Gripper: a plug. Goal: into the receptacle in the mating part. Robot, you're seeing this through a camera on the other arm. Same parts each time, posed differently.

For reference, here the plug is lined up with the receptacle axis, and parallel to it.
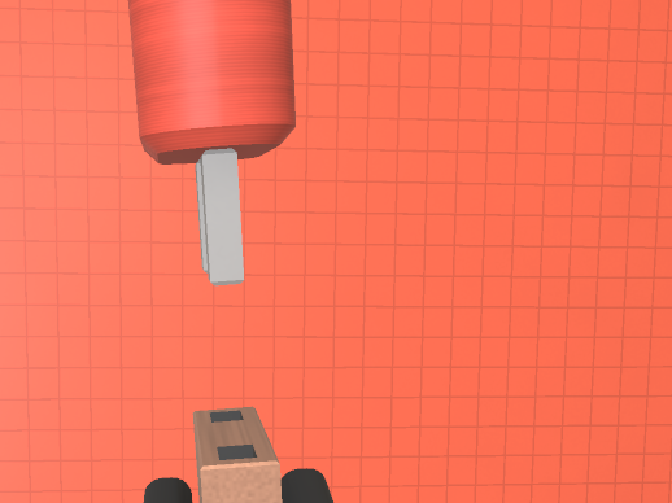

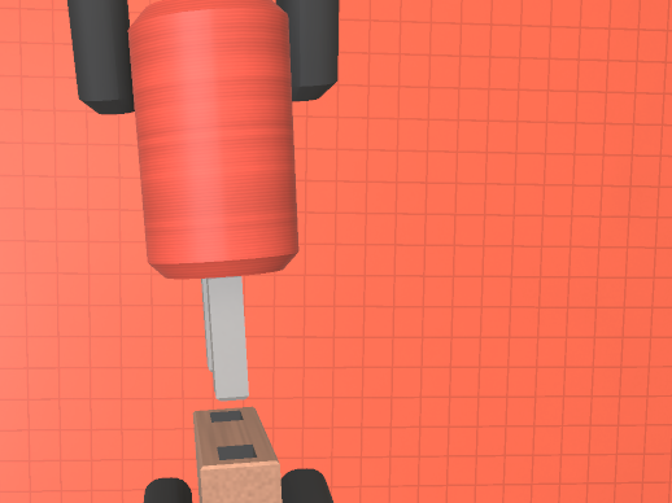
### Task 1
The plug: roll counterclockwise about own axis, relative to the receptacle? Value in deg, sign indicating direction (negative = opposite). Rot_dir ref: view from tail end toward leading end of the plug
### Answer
0
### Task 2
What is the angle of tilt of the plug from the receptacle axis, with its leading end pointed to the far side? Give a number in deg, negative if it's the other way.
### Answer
0

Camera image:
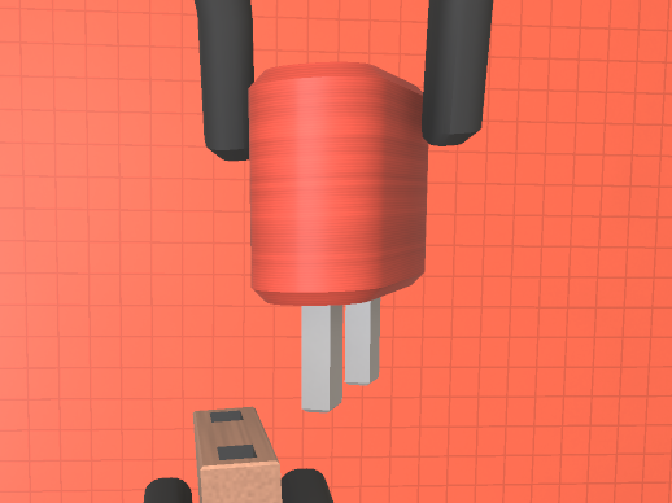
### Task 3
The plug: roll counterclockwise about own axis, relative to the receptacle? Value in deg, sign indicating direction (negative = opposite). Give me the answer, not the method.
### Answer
-26
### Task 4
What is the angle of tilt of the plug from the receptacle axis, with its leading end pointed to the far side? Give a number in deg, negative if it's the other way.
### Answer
0

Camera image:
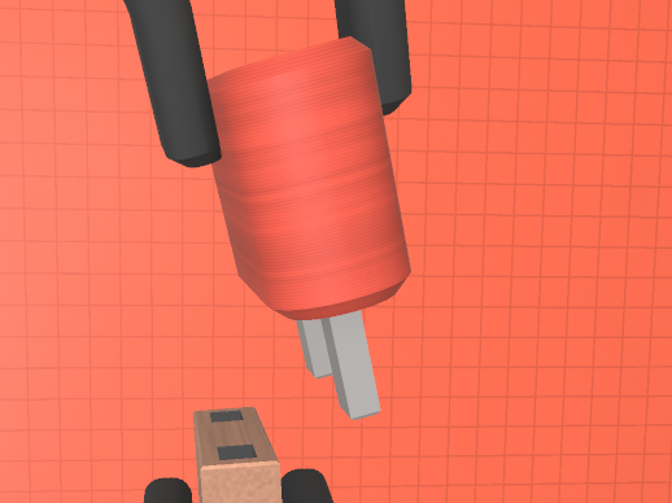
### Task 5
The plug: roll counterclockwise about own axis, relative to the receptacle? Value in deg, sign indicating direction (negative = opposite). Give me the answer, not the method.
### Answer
+3
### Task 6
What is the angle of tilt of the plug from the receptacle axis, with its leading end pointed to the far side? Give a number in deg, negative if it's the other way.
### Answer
+6

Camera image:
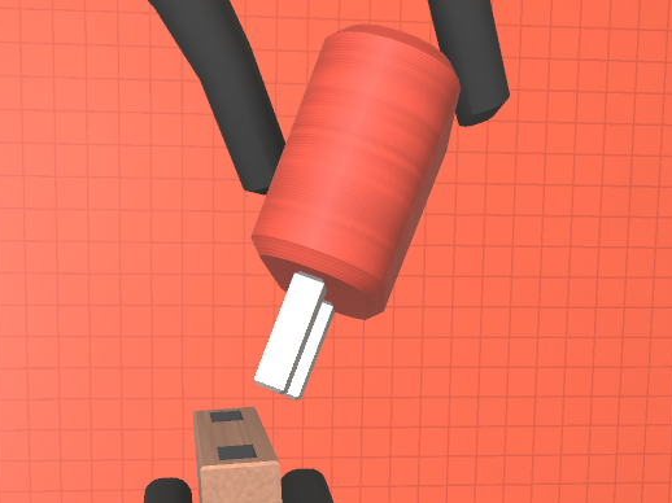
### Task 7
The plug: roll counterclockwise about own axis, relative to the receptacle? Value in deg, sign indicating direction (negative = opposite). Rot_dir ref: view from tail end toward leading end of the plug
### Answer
-15
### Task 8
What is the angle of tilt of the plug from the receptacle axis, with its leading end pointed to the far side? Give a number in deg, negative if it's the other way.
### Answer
-11

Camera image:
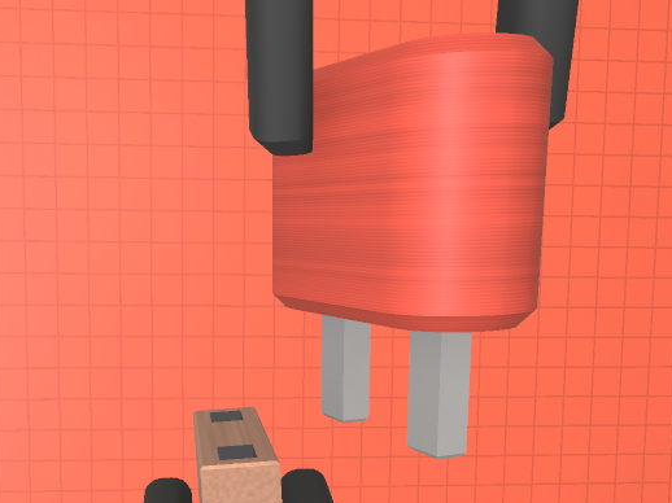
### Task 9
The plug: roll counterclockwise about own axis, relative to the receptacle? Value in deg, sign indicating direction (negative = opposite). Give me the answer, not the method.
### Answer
+19
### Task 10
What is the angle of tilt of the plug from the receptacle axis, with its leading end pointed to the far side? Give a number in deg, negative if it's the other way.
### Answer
0
